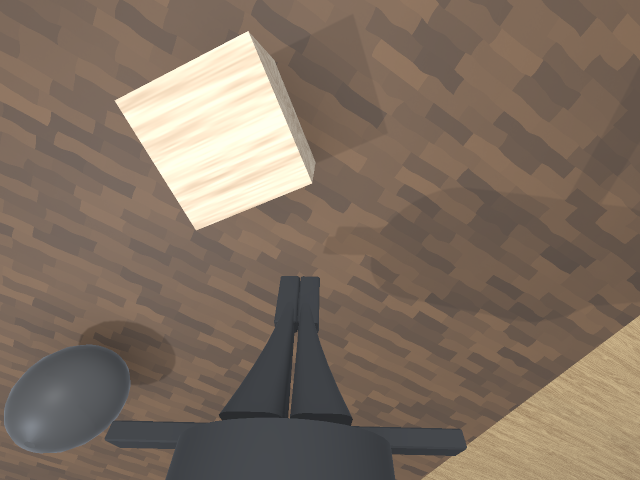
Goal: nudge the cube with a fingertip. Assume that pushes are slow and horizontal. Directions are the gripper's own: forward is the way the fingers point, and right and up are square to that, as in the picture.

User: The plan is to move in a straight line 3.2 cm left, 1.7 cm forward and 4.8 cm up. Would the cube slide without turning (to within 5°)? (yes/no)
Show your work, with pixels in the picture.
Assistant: The push goes from (300, 282) to (231, 185).
In the picture, it goes mostly up.
The center of mass is at (238, 138). Projected to the push's height, it's at (228, 141).
The push's line passes left of the center of mass.
Pushing up, left of the center of mass, turns it clockwise.
Answer: no
